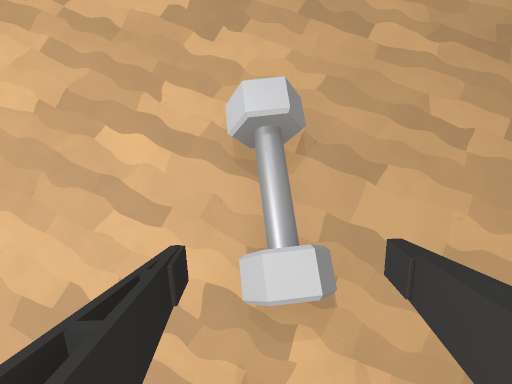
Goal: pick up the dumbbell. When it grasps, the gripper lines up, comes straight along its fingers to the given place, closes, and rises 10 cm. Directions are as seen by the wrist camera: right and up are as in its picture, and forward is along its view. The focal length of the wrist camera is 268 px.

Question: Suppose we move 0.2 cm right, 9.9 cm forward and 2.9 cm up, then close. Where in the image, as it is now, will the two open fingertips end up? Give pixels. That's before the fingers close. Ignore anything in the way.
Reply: (223, 190) and (325, 187)

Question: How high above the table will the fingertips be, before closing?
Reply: 4.0 cm

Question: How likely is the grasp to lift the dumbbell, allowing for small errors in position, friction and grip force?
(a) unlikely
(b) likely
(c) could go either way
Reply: a
